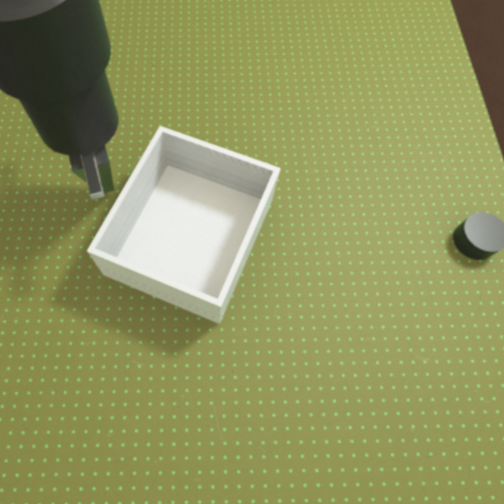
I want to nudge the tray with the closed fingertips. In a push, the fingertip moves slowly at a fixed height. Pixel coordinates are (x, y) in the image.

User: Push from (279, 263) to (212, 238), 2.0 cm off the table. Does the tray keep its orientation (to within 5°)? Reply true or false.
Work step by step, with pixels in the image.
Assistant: In the image, it goes mostly left.
The center of mass is at (189, 226).
The push's line passes through the center of mass.
Pushing left, through the center of mass, slides it with almost no turn.
Answer: true
